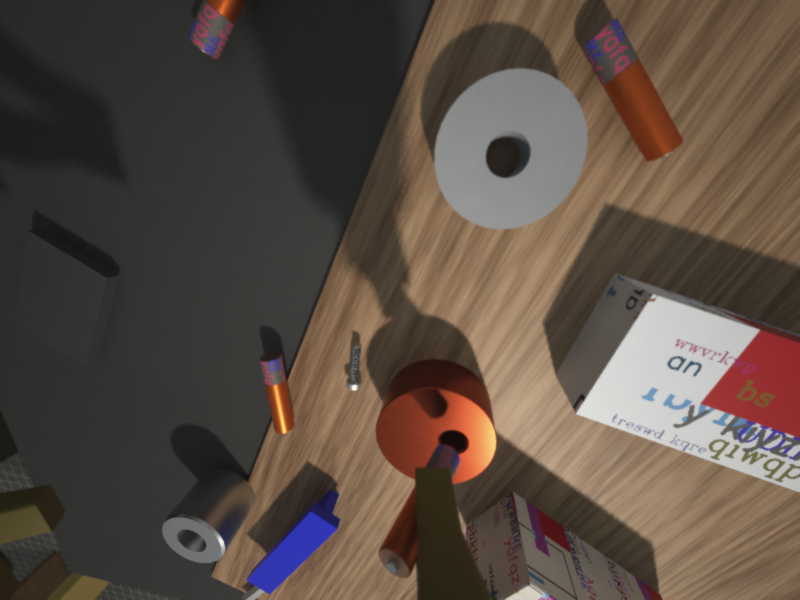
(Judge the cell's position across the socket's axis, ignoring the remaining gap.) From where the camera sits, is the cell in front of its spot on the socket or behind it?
in front
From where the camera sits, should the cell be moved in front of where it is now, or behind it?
behind
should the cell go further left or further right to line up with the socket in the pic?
further right
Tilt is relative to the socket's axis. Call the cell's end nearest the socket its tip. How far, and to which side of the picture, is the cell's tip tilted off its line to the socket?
19.0° to the right
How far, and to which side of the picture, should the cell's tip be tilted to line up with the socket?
19.0° to the left
